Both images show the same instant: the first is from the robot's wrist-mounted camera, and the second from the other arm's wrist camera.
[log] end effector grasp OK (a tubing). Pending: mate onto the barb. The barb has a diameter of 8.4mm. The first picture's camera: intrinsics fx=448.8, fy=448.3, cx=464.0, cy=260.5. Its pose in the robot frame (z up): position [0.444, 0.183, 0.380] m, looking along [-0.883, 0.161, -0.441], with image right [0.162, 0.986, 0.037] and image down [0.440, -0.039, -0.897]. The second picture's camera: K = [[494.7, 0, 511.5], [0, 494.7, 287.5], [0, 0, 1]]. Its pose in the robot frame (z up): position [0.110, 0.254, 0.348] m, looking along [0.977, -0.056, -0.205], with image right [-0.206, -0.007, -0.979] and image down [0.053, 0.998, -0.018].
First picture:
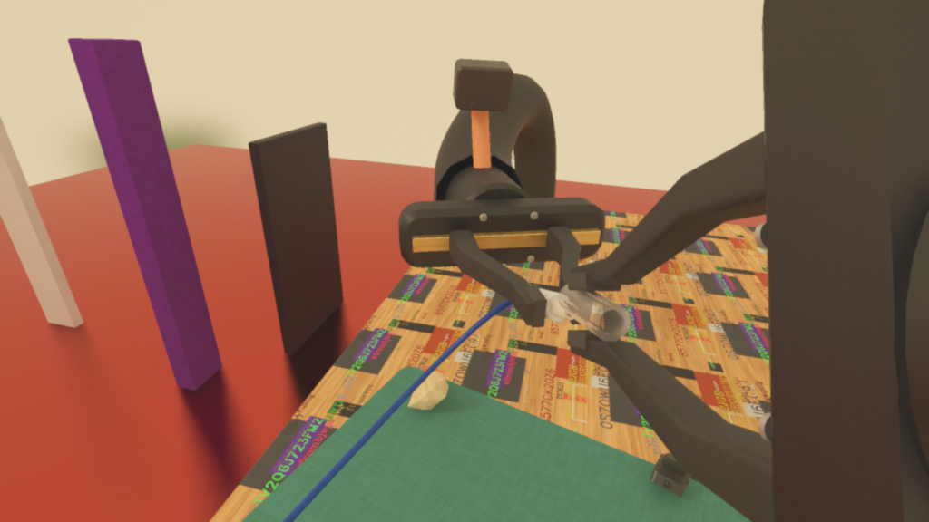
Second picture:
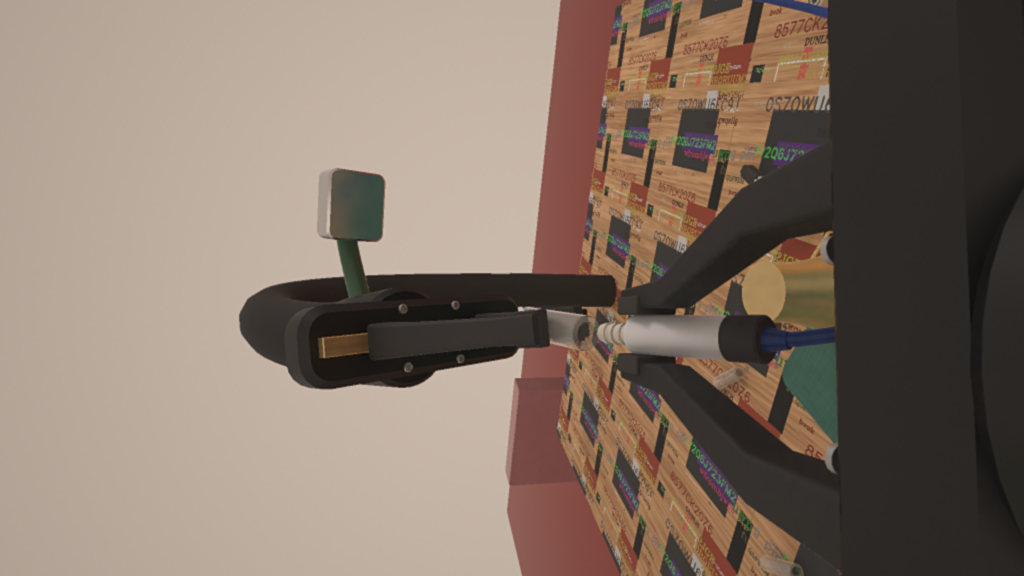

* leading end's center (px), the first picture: x=573, y=297
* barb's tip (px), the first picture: x=571, y=312
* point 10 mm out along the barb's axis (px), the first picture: x=580, y=315
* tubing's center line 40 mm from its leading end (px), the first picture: x=610, y=321
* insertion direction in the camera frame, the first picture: [-0.16, -0.02, 0.99]
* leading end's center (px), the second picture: x=586, y=333
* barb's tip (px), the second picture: x=603, y=332
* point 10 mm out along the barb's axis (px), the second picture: x=584, y=332
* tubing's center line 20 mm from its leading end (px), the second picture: x=555, y=327
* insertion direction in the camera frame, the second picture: [0.60, -0.04, -0.80]
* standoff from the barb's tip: 2.5 mm
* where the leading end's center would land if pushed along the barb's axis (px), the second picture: x=591, y=333
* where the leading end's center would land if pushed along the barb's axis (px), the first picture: x=571, y=297

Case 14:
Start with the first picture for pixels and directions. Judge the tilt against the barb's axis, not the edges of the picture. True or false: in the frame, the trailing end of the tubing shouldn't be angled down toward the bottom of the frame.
True

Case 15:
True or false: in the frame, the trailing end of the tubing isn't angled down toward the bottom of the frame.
False

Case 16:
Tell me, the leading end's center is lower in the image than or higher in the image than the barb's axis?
higher

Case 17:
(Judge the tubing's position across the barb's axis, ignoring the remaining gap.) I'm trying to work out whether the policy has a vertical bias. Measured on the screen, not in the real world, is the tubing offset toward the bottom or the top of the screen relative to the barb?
Top

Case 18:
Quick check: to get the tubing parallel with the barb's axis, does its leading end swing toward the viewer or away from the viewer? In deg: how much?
toward, 3.0°

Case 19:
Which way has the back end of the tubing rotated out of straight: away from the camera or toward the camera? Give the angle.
Toward the camera, 3.0°

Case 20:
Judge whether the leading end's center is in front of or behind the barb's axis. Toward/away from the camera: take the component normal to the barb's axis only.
in front

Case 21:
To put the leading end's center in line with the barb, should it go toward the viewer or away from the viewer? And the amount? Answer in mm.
away, 1.9 mm

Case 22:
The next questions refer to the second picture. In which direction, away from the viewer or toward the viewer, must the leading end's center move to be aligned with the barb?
away

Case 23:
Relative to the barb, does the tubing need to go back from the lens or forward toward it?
Back from the lens, 6.5 mm.

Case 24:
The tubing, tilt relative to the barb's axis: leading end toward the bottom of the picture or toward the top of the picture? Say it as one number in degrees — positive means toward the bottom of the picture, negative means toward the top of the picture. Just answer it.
+5.3

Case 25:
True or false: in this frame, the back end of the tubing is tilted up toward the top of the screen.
True

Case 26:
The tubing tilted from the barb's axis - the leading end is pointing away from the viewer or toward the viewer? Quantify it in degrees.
toward, 5.7°
